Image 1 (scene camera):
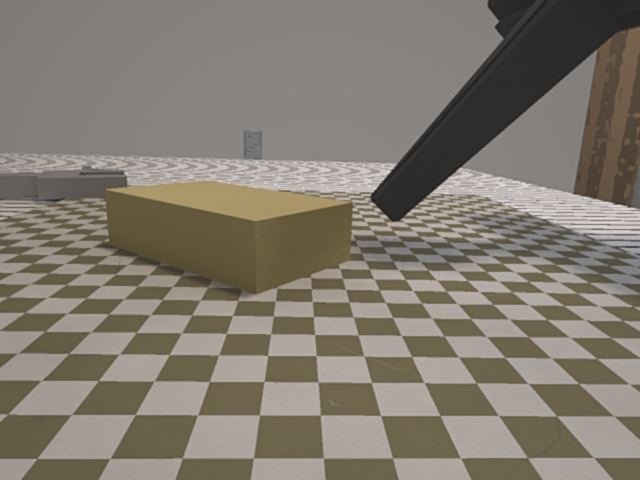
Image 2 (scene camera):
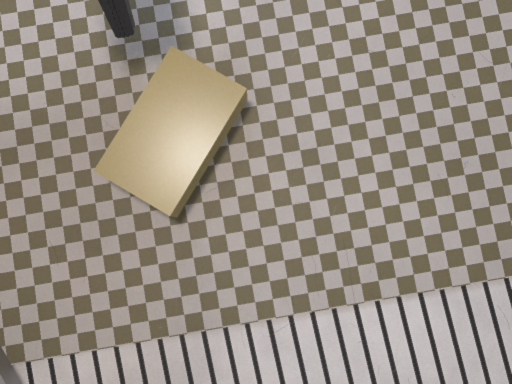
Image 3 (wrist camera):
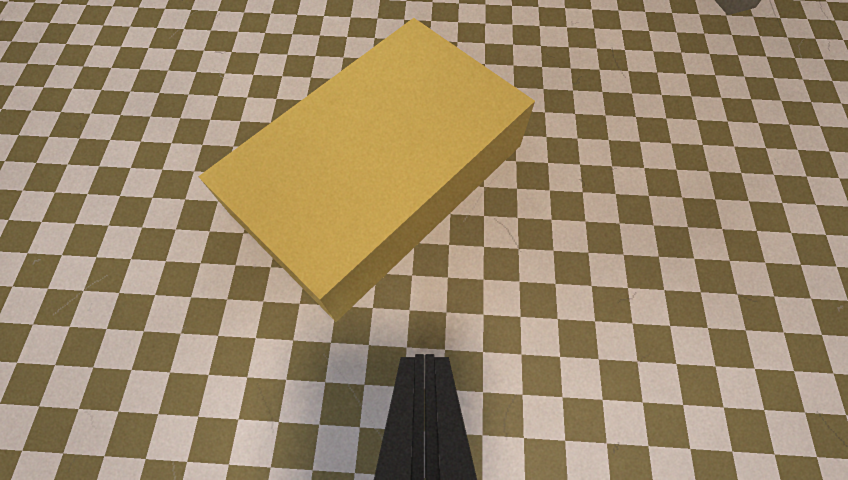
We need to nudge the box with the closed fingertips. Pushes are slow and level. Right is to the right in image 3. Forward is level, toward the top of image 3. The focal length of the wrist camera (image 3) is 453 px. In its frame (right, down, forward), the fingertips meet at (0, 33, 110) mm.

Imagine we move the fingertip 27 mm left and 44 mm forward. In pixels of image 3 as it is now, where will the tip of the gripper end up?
(330, 215)

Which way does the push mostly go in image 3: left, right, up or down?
up

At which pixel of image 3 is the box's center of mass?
(377, 159)

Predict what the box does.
It slides, and turns clockwise by about 25° (seen from above).

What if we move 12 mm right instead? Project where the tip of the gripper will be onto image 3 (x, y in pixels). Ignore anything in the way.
(474, 378)
